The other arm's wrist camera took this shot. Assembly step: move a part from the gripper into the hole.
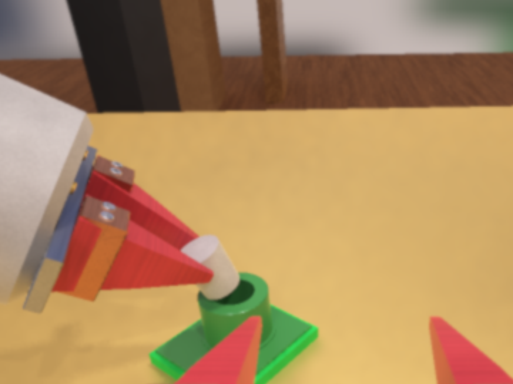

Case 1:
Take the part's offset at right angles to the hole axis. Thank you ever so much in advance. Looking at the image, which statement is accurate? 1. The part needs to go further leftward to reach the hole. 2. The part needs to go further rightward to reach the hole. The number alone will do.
2

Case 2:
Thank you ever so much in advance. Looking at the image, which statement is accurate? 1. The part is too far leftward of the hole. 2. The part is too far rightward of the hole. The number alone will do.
1

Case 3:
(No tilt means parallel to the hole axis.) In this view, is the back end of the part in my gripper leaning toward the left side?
Yes
